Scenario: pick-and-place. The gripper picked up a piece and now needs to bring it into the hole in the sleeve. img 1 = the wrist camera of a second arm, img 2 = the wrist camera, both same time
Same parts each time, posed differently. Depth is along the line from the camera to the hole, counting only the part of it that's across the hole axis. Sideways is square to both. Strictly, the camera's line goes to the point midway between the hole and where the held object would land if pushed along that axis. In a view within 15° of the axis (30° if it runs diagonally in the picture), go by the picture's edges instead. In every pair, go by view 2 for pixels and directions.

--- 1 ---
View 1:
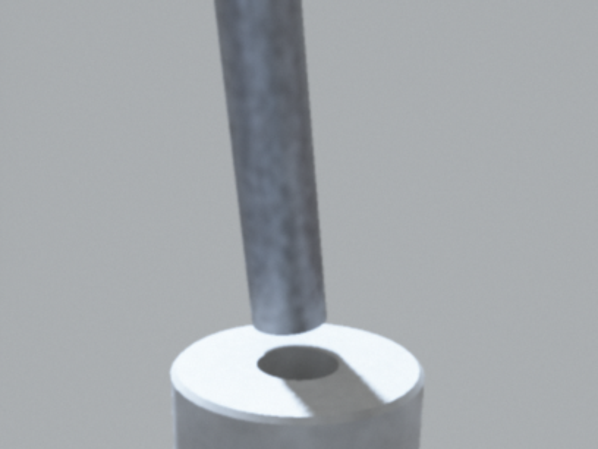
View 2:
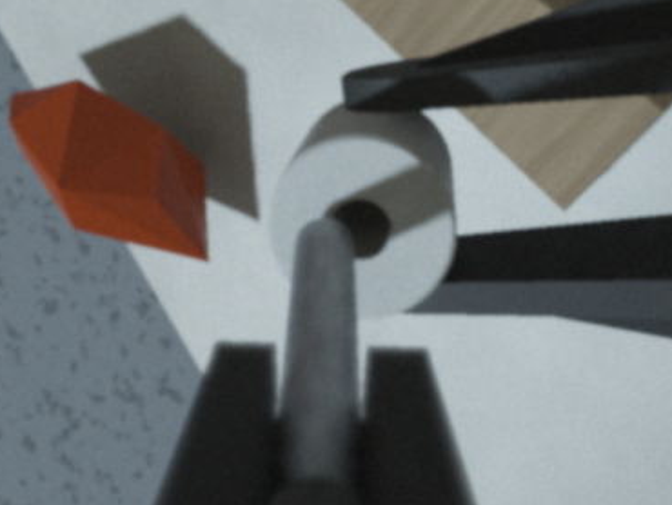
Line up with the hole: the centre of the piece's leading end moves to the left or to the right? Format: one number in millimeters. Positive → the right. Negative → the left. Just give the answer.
3
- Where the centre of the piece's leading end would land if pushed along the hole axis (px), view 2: (326, 239)
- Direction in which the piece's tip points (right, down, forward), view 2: [0.03, -0.27, 0.96]

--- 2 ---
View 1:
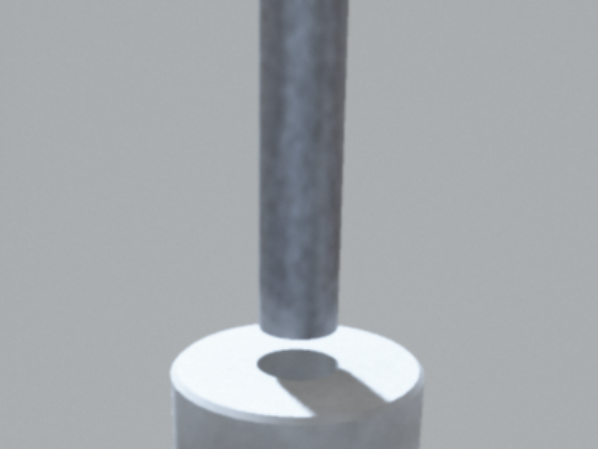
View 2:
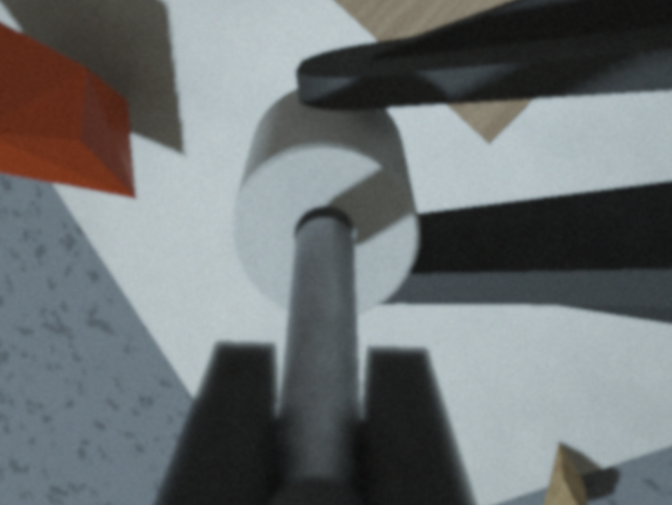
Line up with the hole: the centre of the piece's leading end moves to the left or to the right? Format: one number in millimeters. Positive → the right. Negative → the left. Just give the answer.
0
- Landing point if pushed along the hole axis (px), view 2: (324, 235)
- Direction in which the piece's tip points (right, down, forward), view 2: [0.03, -0.27, 0.96]

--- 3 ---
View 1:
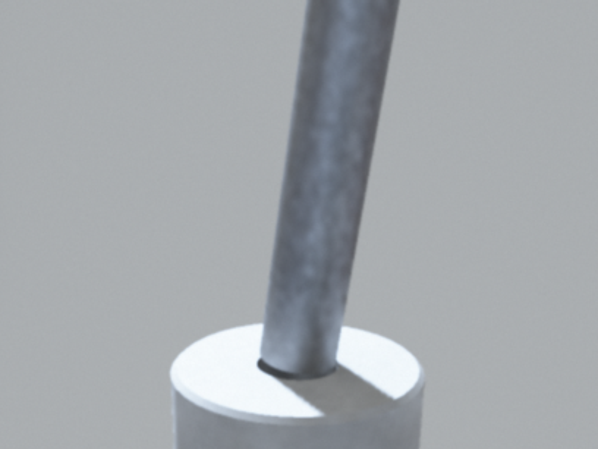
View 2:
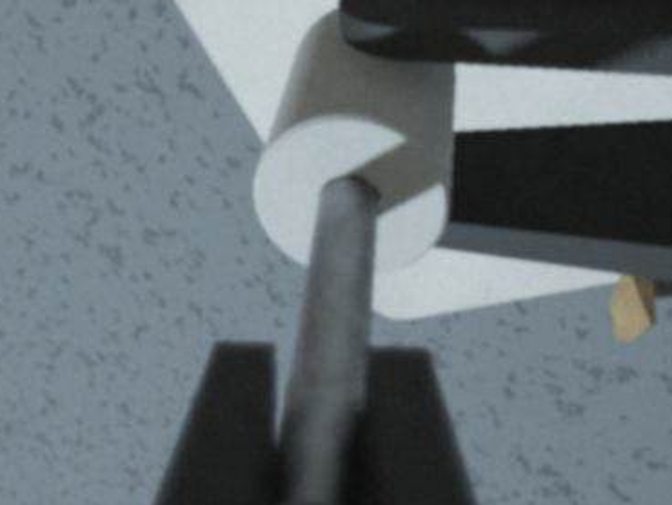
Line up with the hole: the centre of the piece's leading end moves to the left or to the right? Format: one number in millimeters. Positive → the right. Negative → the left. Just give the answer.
0
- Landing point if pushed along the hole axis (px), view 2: (348, 202)
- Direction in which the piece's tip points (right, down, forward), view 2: [0.08, -0.39, 0.92]

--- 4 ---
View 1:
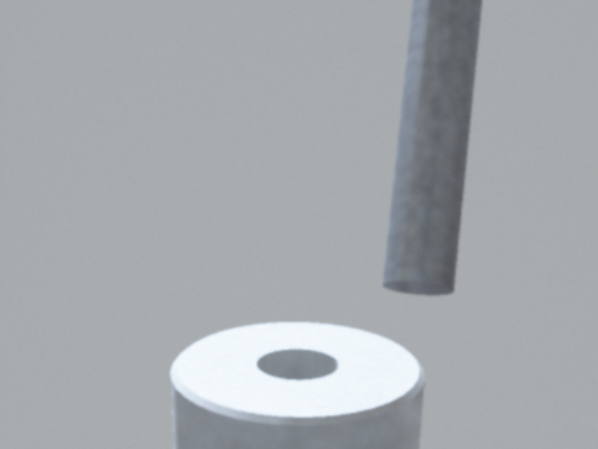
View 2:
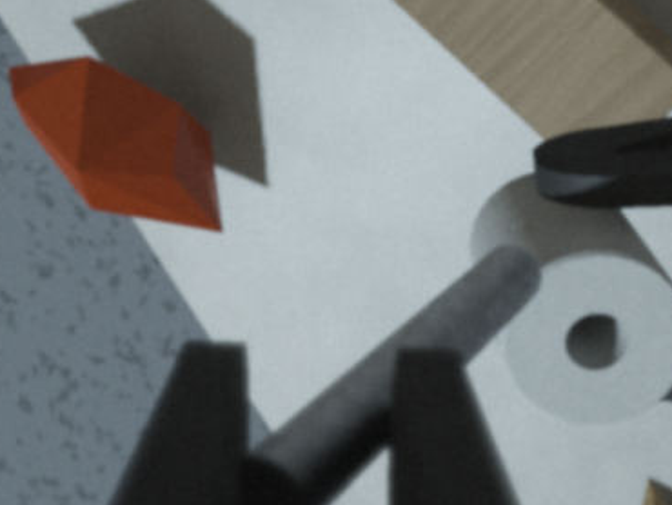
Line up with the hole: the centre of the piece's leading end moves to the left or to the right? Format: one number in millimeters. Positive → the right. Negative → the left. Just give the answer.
4
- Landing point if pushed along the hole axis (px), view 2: (506, 260)
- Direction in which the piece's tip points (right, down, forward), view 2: [0.49, -0.20, 0.85]
